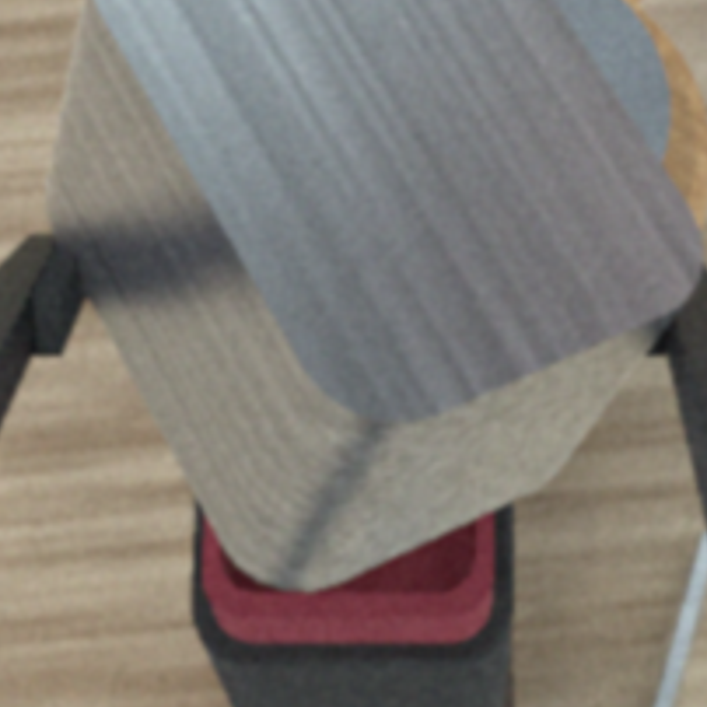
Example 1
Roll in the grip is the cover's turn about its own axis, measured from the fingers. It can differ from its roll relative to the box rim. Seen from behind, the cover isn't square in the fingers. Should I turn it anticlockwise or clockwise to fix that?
clockwise
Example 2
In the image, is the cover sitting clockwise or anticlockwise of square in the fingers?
anticlockwise
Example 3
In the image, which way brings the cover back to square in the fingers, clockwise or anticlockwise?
clockwise
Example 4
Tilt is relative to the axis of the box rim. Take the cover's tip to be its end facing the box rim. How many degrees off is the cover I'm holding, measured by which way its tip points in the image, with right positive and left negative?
-16°
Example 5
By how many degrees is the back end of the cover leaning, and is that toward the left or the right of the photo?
16°, toward the right.
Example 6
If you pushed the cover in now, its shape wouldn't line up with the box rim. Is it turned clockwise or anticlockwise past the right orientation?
It's turned anticlockwise past it.
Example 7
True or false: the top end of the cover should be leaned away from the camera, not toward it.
False
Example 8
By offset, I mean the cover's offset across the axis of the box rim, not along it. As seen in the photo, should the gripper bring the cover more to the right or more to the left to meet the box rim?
It should bring it more to the right.
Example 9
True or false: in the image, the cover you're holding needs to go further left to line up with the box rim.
False
